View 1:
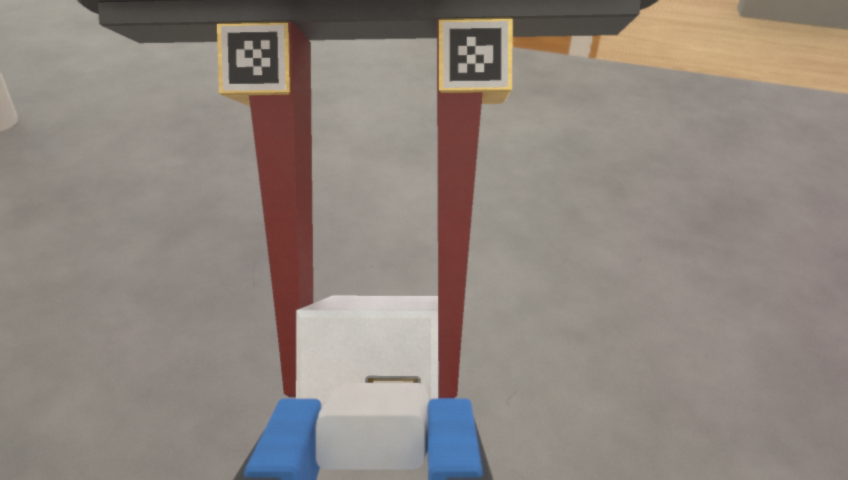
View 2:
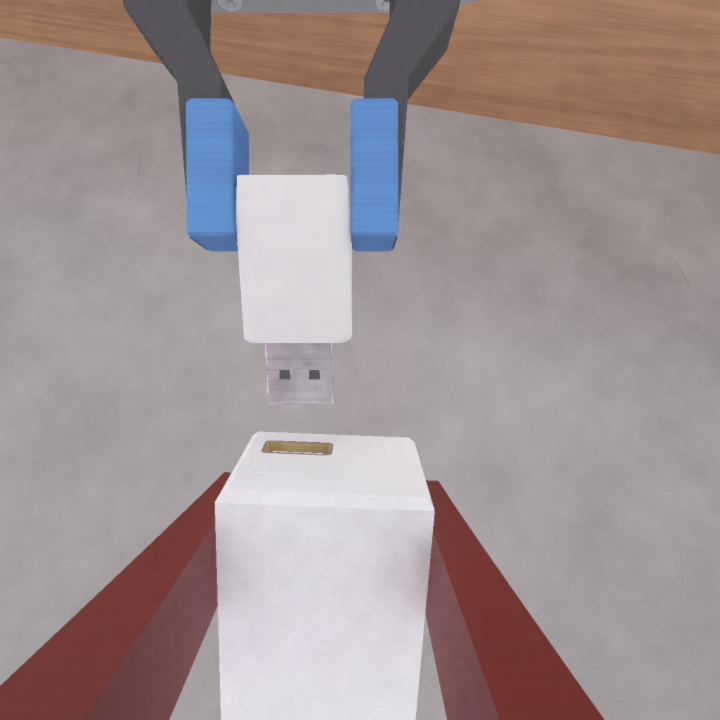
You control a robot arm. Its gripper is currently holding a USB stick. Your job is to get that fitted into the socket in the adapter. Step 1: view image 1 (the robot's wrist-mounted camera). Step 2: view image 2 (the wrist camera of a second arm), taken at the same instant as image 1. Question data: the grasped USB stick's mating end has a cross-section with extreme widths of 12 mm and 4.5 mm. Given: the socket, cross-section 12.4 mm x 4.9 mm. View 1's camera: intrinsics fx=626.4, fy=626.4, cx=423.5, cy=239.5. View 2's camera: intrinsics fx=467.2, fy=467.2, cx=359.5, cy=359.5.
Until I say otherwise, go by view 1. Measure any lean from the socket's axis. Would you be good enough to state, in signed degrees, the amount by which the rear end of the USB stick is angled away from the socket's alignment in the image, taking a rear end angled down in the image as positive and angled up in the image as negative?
-1.8°

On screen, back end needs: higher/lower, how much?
Lower, 1.8°

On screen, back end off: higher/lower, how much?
Higher, 1.8°

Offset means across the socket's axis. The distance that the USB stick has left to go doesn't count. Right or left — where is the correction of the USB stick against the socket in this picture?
Right

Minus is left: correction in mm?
0.8 mm

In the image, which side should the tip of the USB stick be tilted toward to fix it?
Right

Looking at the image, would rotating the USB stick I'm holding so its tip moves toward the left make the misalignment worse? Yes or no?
Yes

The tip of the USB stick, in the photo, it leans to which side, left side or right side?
left

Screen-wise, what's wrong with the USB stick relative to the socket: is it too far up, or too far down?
It's too far up on the screen.

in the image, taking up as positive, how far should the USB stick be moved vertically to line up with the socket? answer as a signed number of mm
-1.2 mm
